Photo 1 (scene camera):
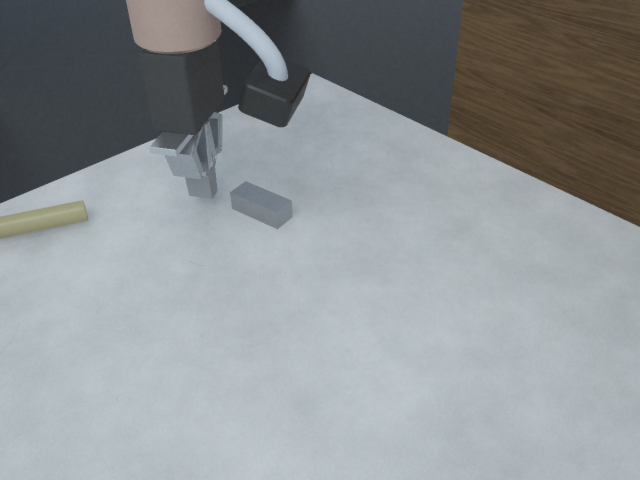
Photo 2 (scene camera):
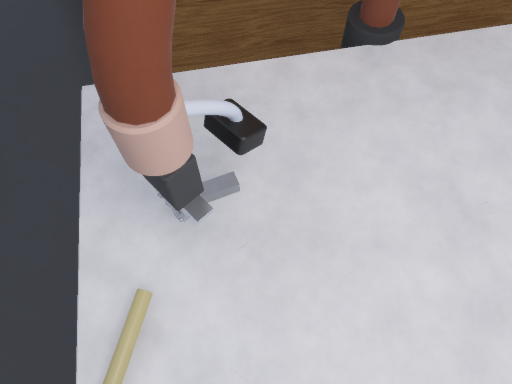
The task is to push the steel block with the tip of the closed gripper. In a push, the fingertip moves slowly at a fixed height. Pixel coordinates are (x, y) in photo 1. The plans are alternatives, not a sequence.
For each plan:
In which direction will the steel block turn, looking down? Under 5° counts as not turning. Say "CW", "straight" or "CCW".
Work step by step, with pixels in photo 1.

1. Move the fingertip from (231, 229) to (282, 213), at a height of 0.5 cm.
Center of mass: (261, 204)
Looking along the push, its line passes 1.6 cm right of the center of mass.
Pushing on the right turns it counterclockwise.
Answer: CCW

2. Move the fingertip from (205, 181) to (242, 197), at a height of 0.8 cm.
Center of mass: (261, 204)
The line of the push goes through the center of mass.
That leaves almost no lever to turn it.
Answer: straight

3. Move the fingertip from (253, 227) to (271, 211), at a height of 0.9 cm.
Center of mass: (261, 204)
Looking along the push, its line passes 1.3 cm right of the center of mass.
Pushing on the right turns it counterclockwise.
Answer: CCW
